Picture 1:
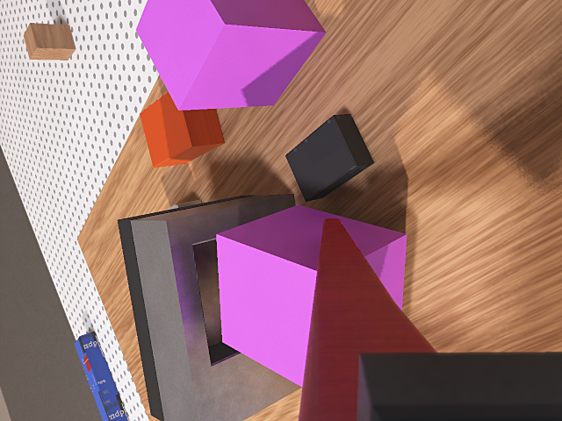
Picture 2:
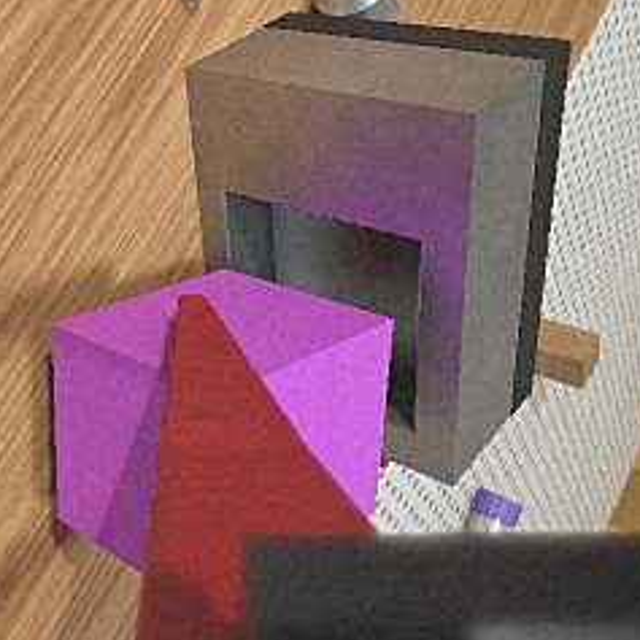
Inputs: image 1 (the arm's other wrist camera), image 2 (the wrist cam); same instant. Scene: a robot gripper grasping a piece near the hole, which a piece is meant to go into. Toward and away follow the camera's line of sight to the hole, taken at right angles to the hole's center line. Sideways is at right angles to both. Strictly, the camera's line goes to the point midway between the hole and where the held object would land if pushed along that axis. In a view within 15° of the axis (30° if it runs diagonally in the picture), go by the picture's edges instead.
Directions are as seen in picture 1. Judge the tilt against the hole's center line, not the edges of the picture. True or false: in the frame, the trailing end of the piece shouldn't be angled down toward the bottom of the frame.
True

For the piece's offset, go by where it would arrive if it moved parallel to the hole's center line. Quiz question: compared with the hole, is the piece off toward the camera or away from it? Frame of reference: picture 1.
Toward it

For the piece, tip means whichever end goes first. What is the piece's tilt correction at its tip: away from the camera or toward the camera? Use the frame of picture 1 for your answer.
The tip needs 9.1° away from the camera.

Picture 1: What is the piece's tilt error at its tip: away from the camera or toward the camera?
The tip is off by 9.1° toward the camera.

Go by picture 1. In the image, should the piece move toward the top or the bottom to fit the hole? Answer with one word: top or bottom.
bottom

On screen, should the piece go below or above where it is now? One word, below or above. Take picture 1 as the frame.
below

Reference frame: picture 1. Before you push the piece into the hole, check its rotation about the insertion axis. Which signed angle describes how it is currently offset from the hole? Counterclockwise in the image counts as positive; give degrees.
+3.7°

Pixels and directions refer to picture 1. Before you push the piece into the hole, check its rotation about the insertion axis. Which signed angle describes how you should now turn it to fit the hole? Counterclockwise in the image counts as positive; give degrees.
-3.7°

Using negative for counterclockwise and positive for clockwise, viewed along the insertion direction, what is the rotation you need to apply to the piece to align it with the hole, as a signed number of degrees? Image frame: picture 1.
+3.7°
